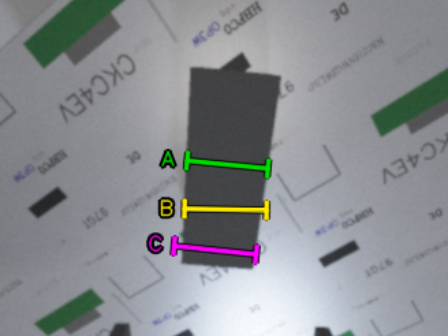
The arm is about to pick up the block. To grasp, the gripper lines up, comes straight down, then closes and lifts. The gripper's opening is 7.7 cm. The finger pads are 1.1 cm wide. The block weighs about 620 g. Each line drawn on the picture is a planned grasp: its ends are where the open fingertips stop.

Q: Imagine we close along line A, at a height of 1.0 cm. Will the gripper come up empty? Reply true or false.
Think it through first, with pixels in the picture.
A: Open fingertips: [187, 160] and [267, 168]
Way in: clear.
The fingers overlap it by 5.8 cm from their tips.
Width at the pads: 6.2 cm
Once gripped, the pads press on it head-on.
Weight: about 620 g
Center of mass: [225, 168], 0.3 cm horizontally from the middle of where it's gripped
The pads can hold that.
Answer: false
